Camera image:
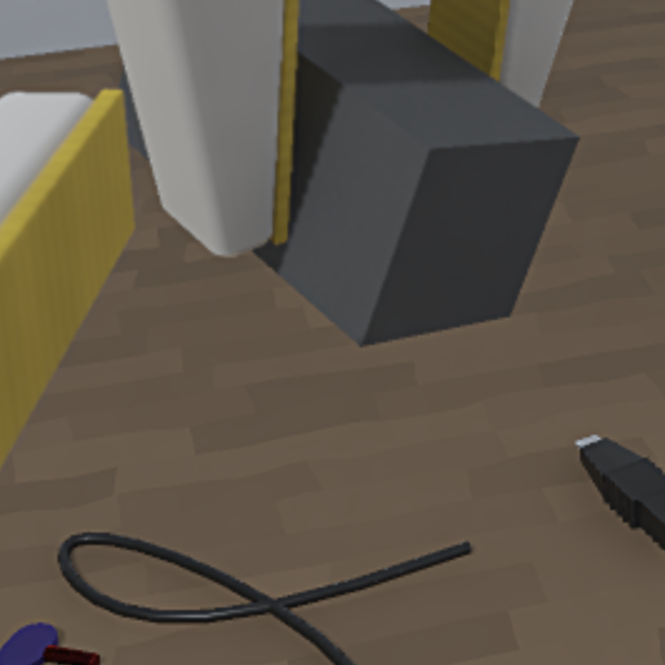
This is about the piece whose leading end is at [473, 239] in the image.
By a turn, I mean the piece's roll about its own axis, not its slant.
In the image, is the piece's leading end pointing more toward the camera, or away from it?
Toward

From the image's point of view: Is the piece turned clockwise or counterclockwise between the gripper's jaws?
Clockwise

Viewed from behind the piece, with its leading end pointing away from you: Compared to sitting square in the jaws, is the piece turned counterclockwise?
Yes

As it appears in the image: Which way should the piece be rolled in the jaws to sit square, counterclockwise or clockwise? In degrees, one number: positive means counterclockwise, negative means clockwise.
17
